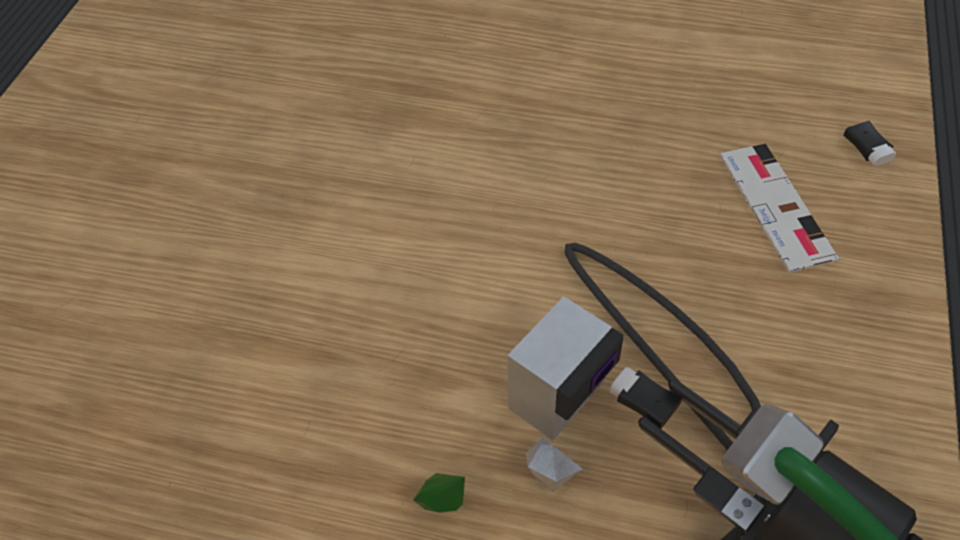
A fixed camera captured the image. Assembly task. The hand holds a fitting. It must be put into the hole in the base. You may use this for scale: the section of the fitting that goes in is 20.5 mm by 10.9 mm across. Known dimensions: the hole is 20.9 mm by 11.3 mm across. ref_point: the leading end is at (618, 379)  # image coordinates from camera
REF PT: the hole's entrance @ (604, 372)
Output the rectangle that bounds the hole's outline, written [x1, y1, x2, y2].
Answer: [594, 359, 614, 386]

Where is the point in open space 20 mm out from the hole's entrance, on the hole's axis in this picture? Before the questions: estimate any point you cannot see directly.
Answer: (631, 390)

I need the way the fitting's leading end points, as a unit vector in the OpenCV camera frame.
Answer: [-0.77, -0.49, 0.41]

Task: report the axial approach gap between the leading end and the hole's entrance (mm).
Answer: 8.3 mm

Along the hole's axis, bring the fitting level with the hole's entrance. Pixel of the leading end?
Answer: (607, 372)

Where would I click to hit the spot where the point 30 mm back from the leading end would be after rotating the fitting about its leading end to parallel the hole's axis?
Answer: (658, 406)

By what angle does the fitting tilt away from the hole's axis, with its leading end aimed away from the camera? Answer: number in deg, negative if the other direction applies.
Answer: 0

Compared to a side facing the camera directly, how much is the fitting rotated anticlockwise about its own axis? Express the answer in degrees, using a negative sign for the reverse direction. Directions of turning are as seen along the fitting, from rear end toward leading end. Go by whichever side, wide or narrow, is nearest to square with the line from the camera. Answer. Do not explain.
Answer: -28

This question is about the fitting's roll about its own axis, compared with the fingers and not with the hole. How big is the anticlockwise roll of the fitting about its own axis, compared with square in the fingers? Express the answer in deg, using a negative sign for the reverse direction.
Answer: -21

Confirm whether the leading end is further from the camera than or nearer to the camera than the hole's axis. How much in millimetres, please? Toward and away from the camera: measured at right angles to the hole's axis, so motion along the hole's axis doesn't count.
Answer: Unclear from this view: somewhere between 1.0 mm further and 12.0 mm further. A closer look or another angle would help.
